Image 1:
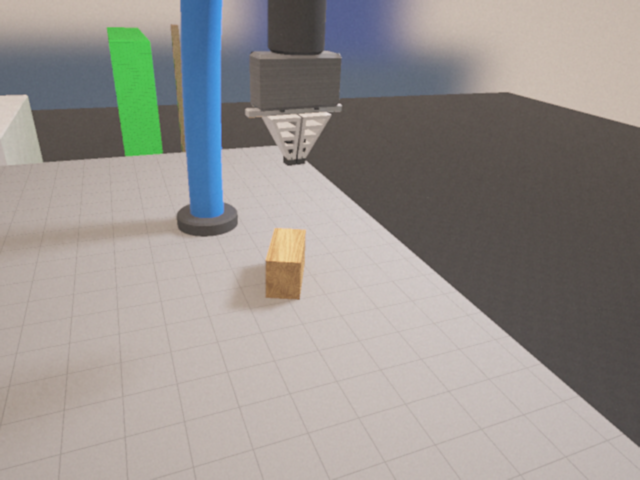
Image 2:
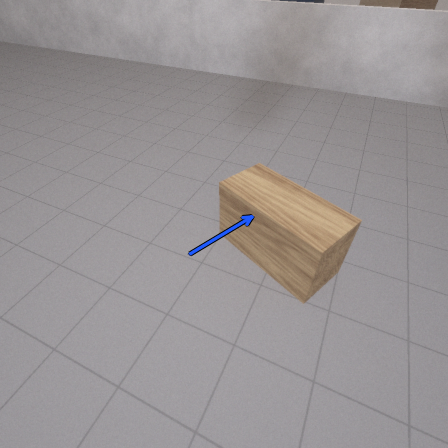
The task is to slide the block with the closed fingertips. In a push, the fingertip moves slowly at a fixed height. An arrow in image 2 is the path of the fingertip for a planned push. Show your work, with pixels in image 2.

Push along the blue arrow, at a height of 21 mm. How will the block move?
Center of mass: (279, 227)
Path: (190, 253) to (251, 216)
Looking along the push, its line passes 24 mm left of the center of mass.
Pushing on the left turns it clockwise.
Answer: It slides, and turns clockwise by about 40° (seen from above).
